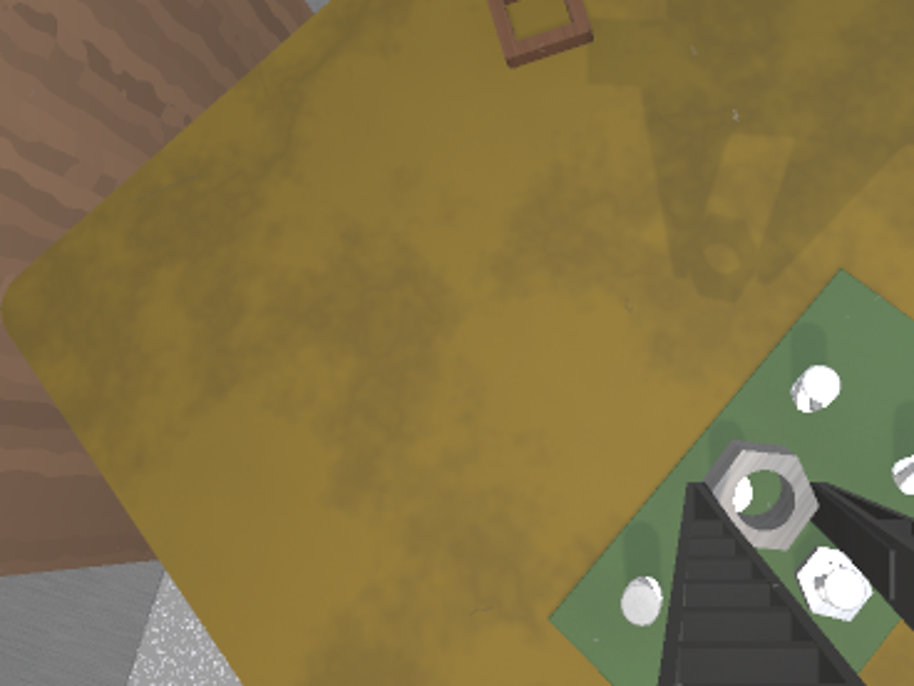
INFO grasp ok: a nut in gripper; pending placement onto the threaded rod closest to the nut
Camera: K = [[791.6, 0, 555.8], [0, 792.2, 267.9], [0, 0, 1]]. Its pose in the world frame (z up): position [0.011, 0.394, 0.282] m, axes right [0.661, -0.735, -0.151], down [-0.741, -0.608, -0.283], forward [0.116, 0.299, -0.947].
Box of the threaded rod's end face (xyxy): [713, 472, 752, 511]
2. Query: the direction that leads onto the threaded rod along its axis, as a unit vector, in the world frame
[0.00, 0.00, -1.00]
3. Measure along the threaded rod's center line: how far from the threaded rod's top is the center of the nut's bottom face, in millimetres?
Hard to tell from nearly end-on: roughly 53 to 79 mm. A side view would help.
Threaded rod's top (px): [732, 491]
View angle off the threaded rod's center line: 4°
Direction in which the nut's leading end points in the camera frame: [0.00, 0.00, 1.00]
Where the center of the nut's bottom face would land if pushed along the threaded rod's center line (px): [732, 491]
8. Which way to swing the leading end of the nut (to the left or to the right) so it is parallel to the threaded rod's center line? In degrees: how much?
8° right
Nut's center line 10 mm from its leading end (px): [764, 500]
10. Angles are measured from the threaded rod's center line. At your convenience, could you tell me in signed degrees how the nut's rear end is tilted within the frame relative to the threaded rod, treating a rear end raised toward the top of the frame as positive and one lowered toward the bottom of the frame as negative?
-17°
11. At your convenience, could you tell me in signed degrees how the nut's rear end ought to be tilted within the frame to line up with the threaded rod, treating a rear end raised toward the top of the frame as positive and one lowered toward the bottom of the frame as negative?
+17°
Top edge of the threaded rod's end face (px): [731, 472]
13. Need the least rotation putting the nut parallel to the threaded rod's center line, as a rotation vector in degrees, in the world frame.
[-17, 7, 0]
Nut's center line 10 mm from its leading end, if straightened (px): [756, 485]
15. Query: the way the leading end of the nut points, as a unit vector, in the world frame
[0.12, 0.30, -0.95]
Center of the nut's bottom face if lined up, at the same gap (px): [753, 486]
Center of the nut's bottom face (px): [752, 486]
